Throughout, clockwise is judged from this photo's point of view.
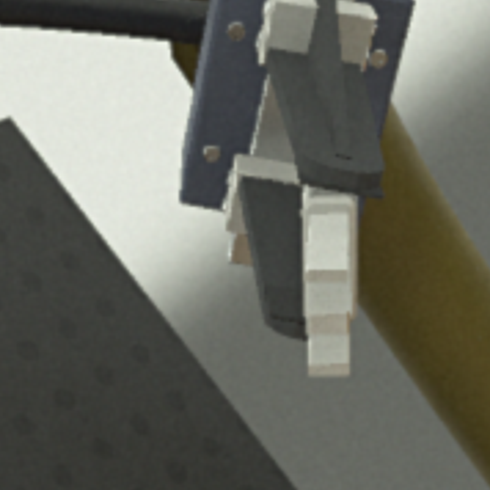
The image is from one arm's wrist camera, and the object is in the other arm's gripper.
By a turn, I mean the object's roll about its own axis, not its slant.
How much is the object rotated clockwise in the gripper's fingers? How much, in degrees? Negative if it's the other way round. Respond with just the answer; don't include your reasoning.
-13.8
